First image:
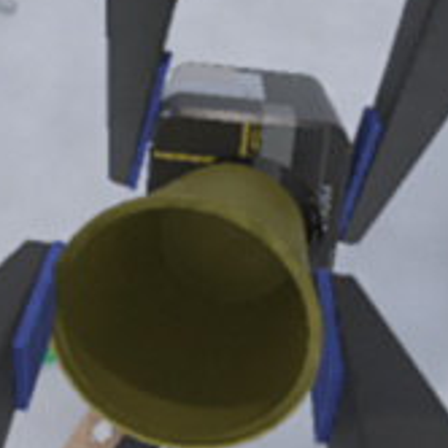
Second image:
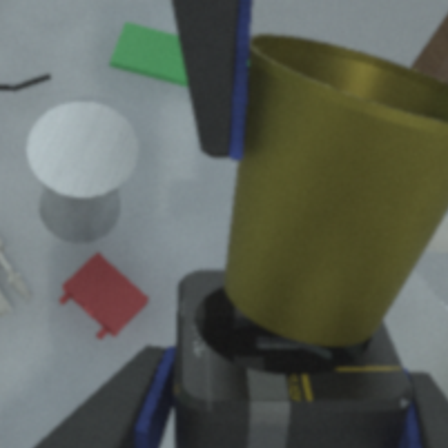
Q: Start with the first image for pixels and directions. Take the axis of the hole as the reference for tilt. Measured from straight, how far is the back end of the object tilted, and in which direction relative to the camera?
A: 2.1°, toward the camera
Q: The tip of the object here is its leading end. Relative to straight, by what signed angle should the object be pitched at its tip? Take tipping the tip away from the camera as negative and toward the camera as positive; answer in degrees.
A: +2.1°
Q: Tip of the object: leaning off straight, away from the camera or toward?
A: Away
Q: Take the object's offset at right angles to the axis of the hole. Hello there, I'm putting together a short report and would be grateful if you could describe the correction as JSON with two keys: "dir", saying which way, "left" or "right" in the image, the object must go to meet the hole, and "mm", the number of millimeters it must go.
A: {"dir": "right", "mm": 2.9}
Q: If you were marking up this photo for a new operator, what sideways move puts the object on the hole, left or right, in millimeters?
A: Right, 2.9 mm
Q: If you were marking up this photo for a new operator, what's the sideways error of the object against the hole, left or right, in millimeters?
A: Left, 2.9 mm
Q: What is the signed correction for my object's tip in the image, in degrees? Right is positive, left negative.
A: -10.4°
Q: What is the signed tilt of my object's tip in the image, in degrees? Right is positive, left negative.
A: 10.4°
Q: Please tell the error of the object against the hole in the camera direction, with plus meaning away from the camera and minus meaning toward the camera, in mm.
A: -2.6 mm
